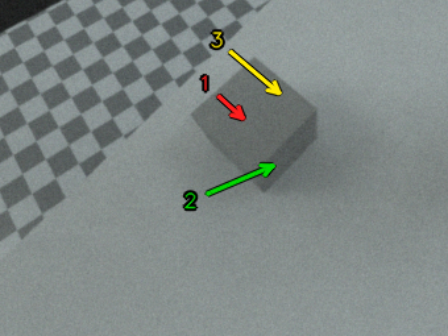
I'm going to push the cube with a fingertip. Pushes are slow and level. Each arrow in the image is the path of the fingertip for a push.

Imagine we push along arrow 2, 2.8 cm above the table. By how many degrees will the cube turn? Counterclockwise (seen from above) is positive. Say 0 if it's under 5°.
39
